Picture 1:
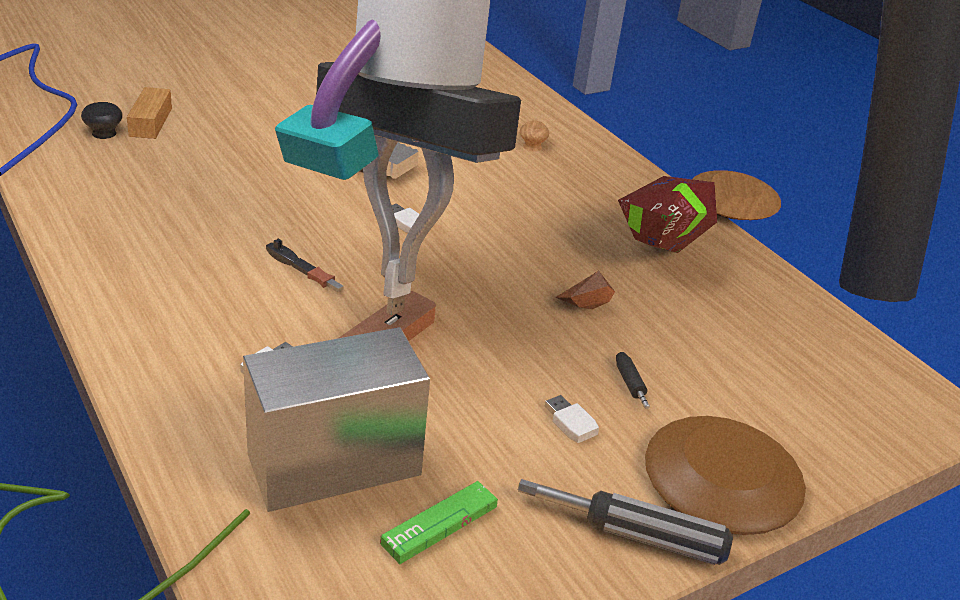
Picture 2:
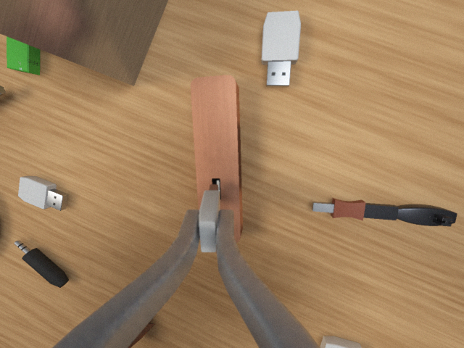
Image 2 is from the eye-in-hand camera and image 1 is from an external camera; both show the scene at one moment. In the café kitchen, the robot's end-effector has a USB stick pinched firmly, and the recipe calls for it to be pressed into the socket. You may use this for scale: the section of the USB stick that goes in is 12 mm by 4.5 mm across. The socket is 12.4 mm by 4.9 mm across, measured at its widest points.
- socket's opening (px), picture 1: [393, 319]
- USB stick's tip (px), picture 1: [395, 312]
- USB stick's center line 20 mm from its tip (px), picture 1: [398, 282]
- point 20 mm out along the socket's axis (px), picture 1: [394, 293]
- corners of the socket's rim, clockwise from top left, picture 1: [383, 322], [396, 313], [402, 316], [389, 325]
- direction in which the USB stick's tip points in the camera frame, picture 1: [-0.12, 0.94, 0.33]
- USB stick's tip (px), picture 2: [214, 194]
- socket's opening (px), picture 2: [216, 189]
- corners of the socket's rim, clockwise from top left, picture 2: [211, 178], [220, 178], [221, 199], [212, 199]
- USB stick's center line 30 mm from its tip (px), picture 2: [209, 230]
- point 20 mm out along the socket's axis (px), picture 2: [206, 199]
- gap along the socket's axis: 4.7 mm
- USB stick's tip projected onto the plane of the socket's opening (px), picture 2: [216, 192]
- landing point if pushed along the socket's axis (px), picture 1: [394, 318]
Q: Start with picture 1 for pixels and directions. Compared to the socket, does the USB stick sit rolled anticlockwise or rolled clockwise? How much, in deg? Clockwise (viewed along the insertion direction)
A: clockwise, 3.2°
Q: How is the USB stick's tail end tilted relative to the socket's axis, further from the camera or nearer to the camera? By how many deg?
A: further, 16.6°
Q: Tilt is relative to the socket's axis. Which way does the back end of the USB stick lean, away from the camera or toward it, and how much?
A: Away from the camera, 16.6 degrees.
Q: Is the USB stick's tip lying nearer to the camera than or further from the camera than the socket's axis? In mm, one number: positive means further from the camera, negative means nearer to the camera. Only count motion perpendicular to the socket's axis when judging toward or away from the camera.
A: 1.4
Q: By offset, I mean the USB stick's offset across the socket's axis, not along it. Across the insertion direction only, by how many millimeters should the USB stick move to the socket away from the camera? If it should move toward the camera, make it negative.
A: -1.4 mm
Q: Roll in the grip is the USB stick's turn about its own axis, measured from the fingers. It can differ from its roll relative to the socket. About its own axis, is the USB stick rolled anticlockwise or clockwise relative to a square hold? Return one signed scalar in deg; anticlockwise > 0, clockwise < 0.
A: 0.0
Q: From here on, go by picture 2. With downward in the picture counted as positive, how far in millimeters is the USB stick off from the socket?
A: +1.7 mm
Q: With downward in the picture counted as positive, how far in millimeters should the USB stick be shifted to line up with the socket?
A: -1.7 mm
